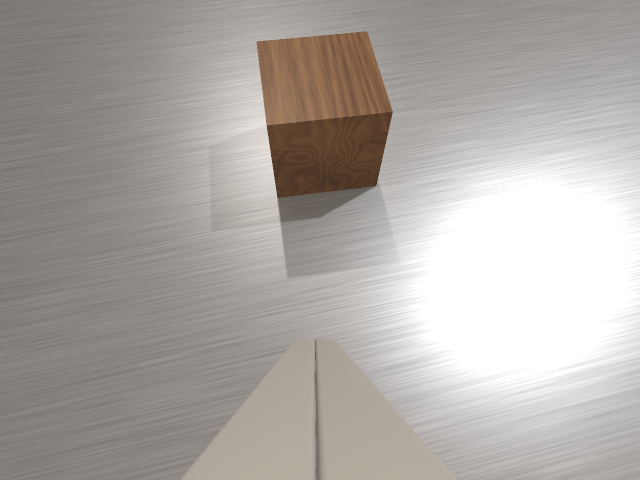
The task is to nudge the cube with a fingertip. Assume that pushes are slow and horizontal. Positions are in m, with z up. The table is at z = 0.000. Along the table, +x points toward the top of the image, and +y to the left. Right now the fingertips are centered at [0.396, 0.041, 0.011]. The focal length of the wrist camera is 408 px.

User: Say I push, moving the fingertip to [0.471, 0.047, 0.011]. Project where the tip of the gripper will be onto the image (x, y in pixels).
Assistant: [301, 164]

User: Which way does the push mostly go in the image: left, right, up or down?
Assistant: up

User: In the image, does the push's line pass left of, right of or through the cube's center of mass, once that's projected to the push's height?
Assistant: Left of it

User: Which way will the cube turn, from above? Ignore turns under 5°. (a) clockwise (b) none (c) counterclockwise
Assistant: a

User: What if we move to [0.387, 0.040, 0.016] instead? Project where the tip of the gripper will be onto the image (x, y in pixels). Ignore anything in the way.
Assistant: [316, 372]
